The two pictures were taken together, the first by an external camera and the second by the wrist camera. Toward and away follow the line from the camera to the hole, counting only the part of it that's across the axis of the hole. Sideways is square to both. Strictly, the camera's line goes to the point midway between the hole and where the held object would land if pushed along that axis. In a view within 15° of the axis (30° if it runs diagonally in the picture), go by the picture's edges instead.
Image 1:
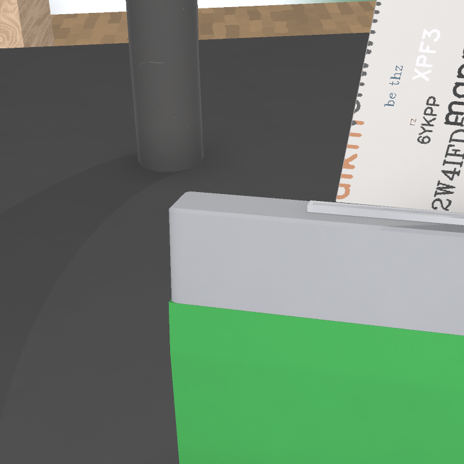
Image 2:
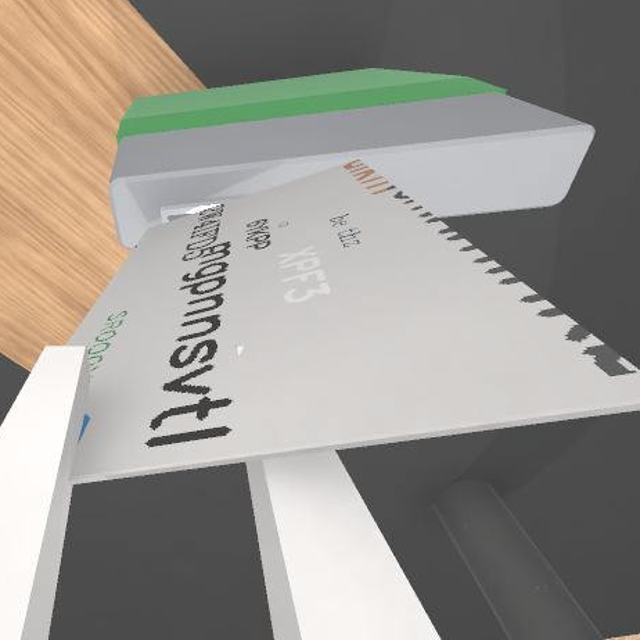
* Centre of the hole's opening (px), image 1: (392, 209)
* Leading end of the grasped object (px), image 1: (414, 208)
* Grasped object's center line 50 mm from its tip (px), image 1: (450, 72)
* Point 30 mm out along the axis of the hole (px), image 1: (398, 125)
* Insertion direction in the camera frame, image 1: [0.00, 0.93, 0.36]
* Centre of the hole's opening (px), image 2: (272, 208)
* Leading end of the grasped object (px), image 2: (245, 197)
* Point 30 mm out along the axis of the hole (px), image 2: (301, 271)
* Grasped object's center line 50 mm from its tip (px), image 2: (239, 277)
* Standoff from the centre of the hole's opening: 3.0 mm
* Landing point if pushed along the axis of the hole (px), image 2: (243, 192)
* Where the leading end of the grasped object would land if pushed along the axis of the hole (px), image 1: (413, 217)

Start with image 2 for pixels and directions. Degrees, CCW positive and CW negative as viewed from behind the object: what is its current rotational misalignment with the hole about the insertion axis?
16°

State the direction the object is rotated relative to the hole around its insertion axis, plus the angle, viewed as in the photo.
counterclockwise, 16°

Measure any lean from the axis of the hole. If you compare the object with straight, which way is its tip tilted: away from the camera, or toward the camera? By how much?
Away from the camera, 14 degrees

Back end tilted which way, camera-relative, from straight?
Toward the camera.

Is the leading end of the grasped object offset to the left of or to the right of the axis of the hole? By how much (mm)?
Left, 5.2 mm

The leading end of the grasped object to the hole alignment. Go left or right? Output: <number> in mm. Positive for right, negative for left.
5.2

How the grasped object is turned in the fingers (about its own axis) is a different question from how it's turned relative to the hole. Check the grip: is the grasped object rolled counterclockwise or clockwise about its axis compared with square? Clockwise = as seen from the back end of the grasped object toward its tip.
Counterclockwise

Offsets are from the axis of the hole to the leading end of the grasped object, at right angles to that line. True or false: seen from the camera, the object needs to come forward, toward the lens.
False

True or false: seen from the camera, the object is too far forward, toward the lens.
True

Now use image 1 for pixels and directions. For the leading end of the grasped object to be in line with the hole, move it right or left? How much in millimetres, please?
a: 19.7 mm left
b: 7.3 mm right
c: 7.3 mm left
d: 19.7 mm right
c

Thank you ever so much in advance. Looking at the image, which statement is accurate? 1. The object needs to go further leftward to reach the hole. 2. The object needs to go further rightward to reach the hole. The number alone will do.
1
